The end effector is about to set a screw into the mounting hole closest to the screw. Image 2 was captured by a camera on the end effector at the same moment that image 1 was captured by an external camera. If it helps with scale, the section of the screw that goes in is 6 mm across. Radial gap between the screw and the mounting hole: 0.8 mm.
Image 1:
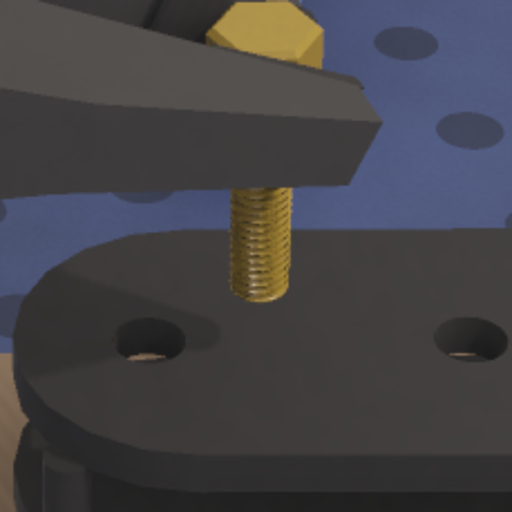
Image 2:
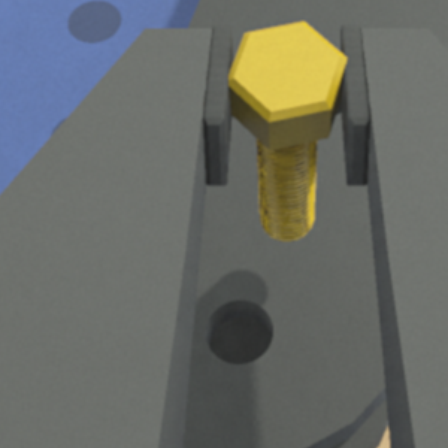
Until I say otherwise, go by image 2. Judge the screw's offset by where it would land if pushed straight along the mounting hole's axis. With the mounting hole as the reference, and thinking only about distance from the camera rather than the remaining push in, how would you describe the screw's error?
Further from the camera than the target

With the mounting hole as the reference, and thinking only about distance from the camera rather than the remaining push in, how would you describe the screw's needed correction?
Closer to the camera

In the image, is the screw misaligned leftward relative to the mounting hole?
No

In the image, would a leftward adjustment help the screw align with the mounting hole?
Yes

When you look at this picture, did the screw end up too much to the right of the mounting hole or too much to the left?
right

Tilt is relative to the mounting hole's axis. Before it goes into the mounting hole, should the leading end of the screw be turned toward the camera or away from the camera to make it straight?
toward

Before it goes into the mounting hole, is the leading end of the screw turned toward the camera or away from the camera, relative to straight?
away

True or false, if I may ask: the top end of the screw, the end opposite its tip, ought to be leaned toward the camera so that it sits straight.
False
